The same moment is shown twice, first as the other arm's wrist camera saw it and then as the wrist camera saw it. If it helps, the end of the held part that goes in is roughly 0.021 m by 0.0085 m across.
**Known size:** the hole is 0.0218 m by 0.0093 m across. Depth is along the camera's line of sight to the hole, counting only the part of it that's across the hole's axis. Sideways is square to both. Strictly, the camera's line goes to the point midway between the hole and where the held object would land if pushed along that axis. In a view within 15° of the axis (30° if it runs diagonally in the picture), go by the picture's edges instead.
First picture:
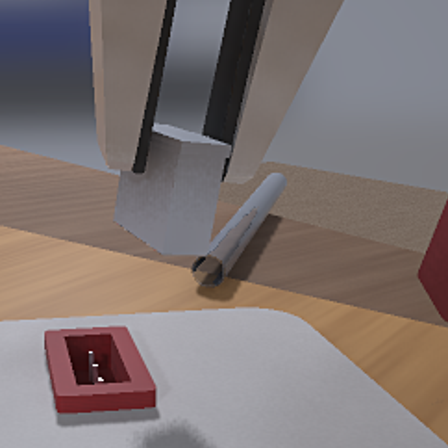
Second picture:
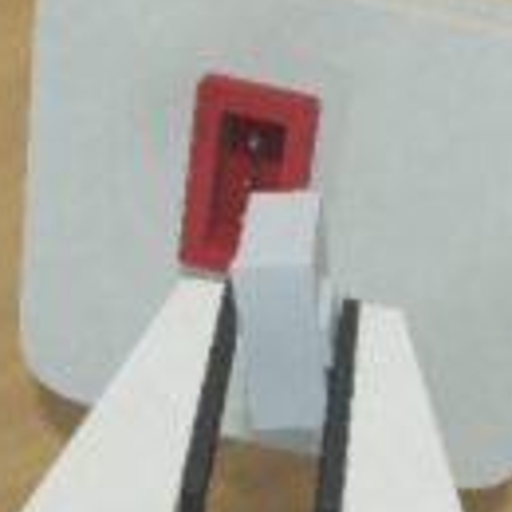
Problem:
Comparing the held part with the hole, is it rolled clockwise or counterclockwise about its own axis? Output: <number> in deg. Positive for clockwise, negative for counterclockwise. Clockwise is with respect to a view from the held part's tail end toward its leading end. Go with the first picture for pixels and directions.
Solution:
-13.3
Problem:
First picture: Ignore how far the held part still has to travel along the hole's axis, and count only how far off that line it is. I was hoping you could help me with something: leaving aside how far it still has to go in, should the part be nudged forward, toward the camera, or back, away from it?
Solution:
forward
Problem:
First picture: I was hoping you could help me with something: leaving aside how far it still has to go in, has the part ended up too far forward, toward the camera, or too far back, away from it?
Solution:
back
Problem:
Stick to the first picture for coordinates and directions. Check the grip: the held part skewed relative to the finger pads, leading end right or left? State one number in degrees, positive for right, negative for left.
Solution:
0.0
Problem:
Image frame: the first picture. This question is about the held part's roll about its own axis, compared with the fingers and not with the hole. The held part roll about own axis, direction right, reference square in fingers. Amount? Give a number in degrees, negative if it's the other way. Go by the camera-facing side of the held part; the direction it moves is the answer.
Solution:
13.3
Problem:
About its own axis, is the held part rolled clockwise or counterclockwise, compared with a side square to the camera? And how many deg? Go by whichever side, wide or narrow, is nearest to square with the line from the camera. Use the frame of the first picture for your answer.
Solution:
counterclockwise, 28.2 degrees
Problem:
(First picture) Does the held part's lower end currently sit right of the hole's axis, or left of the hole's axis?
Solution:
right
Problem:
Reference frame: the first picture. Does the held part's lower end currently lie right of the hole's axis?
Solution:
yes
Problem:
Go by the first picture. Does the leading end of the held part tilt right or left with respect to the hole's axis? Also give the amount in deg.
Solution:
left, 8.4 degrees
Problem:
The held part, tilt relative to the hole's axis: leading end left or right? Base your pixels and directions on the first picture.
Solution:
left
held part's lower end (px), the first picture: (157, 238)
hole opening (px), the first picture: (95, 357)
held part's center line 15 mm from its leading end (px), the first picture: (171, 154)
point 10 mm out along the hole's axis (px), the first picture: (94, 305)
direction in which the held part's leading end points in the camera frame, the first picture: [-0.13, 0.95, 0.27]
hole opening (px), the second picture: (244, 187)
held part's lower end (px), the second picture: (295, 264)
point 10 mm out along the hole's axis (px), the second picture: (225, 220)
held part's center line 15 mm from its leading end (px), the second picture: (284, 330)
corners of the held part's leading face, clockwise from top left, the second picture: (251, 192), (321, 189), (336, 331), (270, 335)
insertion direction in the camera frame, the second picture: [0.10, -0.47, 0.88]
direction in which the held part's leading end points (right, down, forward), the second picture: [-0.04, -0.51, 0.86]
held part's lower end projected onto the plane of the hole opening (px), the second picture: (329, 191)
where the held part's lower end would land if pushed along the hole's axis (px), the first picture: (155, 348)
